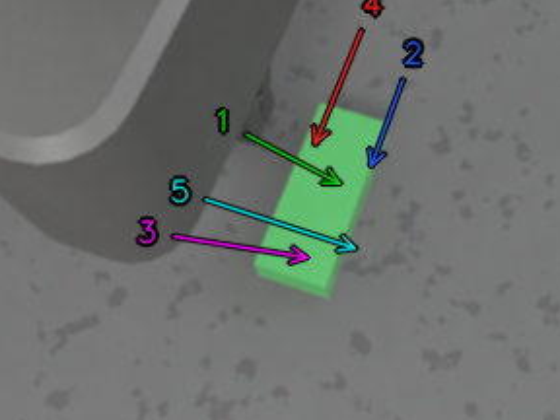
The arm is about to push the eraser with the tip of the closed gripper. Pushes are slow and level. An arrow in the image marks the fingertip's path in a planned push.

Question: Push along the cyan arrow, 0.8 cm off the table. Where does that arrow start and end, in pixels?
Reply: From (204, 199) to (354, 248)

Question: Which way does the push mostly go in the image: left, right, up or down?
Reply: right

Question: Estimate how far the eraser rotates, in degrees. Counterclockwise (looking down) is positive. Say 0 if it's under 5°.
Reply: 51
